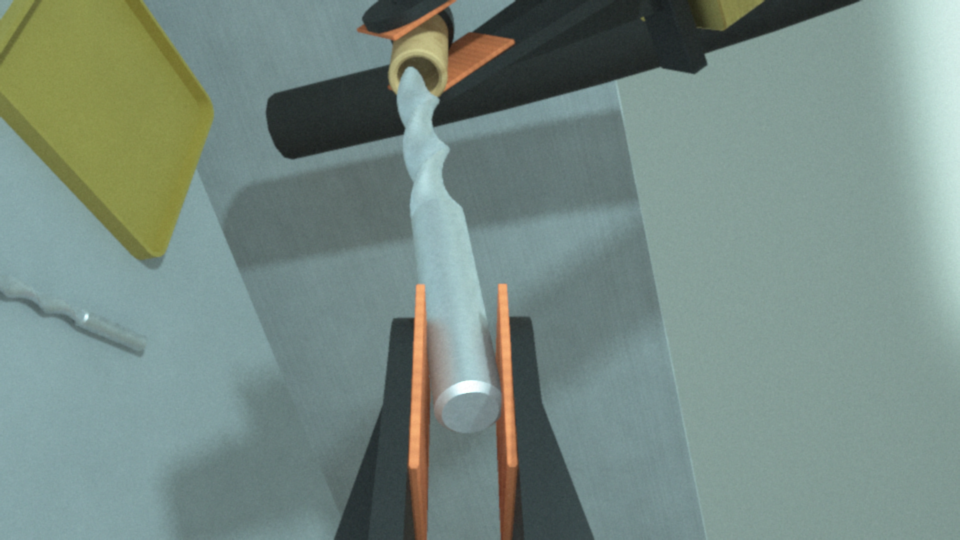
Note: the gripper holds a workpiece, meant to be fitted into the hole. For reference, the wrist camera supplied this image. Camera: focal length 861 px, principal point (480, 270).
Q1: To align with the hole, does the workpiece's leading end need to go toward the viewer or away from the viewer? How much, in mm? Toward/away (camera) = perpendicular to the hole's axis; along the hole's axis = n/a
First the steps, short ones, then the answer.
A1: Leading end at (415, 84), hole at (417, 77)
Gap along the axis ≈ 11.3 mm
Pushed straight in, it lands at (417, 63)
Its miss has a component of 14.5 px toward the viewer
Scale that way ≈ 4.18 px/mm
Offset = 14.5 / 4.18 = 3.5 mm
So: away, 3.5 mm

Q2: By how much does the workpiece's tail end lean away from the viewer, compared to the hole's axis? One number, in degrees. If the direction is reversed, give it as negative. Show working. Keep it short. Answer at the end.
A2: Leading end at (415, 84)
50 mm back along its center line: (435, 205)
If it were straight, that would be at (404, 213)
The difference has a component of 9.5 px toward the viewer
At about 5.08 px/mm, that's 9.5 / 5.08 = 1.9 mm
Its tail end leans asin(1.9 / 50) = 2° that way, so its leading end points away from the viewer
So: -2

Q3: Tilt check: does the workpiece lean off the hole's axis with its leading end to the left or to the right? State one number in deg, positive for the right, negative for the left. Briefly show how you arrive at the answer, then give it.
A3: Leading end at (415, 84)
50 mm back along its center line: (435, 205)
If it were straight, that would be at (404, 213)
The difference has a component of 30.6 px to the right
At about 6.05 px/mm, that's 30.6 / 6.05 = 5.1 mm
Its tail end leans asin(5.1 / 50) = 6° that way, so its leading end points to the left
So: -6

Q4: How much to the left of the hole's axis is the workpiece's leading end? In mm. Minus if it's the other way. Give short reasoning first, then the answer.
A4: Leading end at (415, 84), hole at (417, 77)
Gap along the axis ≈ 11.3 mm
Pushed straight in, it lands at (417, 63)
Its miss has a component of 1.8 px to the left
Scale that way ≈ 4.48 px/mm
Offset = 1.8 / 4.48 = 0.4 mm
So: 0.4

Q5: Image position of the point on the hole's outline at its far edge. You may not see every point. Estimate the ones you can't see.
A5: (416, 97)

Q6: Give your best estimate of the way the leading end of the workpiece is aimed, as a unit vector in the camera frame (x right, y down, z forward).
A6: [-0.13, -0.57, 0.81]

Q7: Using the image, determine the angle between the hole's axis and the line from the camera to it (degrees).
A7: 24°
